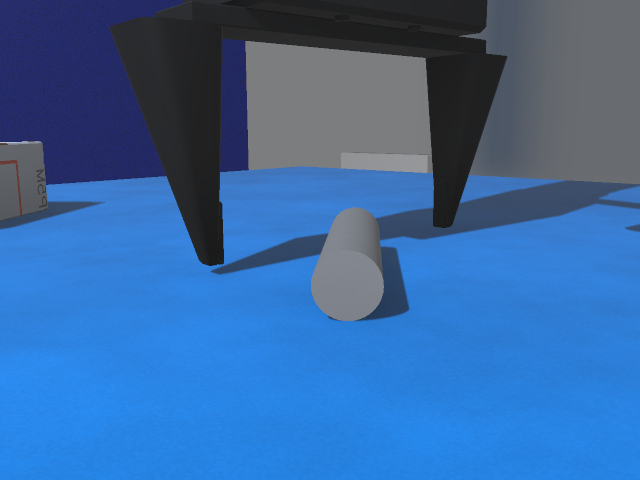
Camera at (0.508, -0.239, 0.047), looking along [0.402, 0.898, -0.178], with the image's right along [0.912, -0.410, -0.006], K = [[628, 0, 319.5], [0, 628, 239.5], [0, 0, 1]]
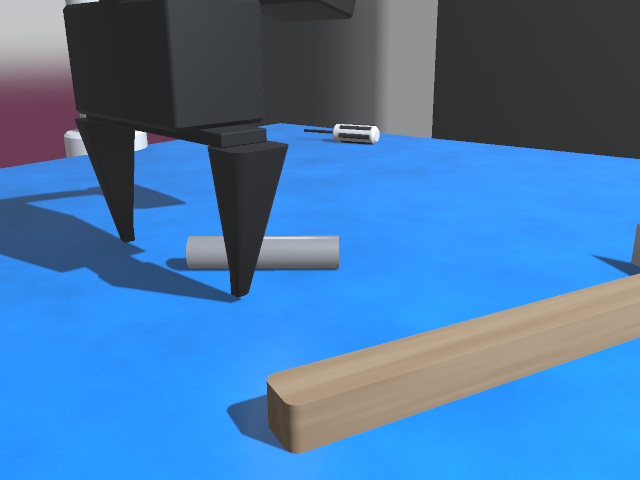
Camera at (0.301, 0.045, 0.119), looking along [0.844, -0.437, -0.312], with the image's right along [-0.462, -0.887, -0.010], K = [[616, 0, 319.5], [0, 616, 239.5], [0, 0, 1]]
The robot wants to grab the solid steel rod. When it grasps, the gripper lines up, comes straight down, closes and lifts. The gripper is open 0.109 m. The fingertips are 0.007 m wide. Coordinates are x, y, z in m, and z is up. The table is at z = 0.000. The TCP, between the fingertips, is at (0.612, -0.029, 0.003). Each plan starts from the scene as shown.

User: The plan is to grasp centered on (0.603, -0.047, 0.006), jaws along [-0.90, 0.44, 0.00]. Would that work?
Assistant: Yes

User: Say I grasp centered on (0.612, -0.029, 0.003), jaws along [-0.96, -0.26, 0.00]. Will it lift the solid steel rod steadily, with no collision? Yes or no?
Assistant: No

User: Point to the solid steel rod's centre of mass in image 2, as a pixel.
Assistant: (264, 252)

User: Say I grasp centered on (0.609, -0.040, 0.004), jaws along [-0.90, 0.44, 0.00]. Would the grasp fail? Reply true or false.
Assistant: false

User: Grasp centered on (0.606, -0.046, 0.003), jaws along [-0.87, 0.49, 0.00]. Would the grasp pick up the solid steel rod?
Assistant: Yes.

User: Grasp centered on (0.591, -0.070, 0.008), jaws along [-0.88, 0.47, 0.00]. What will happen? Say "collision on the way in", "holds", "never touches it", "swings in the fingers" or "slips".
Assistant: holds
